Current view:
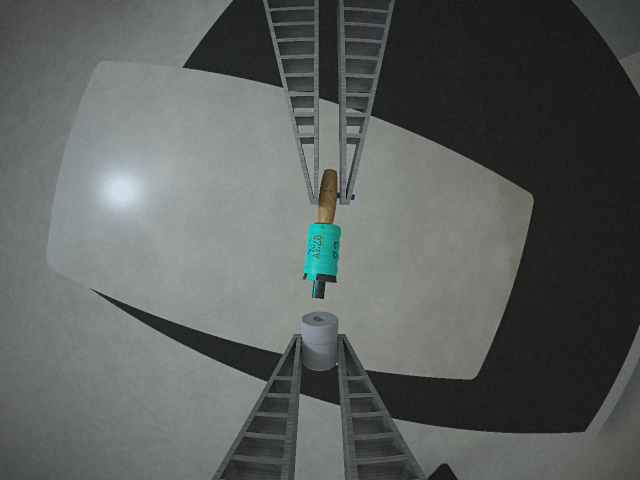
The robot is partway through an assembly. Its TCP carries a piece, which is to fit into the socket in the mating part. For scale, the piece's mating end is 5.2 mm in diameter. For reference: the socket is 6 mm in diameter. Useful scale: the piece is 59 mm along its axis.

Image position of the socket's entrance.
x=319, y=318

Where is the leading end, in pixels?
x=317, y=298

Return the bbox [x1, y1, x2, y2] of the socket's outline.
[313, 315, 326, 321]

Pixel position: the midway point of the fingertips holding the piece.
x=329, y=204

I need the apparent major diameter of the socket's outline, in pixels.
13

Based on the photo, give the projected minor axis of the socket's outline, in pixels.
5

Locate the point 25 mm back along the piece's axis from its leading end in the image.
x=323, y=241

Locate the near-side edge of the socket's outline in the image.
x=319, y=321

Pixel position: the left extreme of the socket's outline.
x=313, y=318

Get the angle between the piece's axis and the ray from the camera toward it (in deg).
89

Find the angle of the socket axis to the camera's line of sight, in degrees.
65

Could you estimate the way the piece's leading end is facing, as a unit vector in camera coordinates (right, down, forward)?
[-0.10, 0.98, -0.18]

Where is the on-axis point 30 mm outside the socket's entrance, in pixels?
x=319, y=254

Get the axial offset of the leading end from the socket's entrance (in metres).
0.0111

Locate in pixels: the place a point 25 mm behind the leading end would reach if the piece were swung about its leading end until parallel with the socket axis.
x=317, y=241

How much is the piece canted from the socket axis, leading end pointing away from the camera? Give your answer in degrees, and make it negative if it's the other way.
-19

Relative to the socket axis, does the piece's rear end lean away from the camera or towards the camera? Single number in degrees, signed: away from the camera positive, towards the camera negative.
19

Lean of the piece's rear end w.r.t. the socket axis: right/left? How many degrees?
6 deg right

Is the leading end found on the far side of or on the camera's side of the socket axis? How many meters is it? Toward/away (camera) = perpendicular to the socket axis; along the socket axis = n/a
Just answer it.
0.0031 m to the camera's side

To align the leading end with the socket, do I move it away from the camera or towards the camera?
away
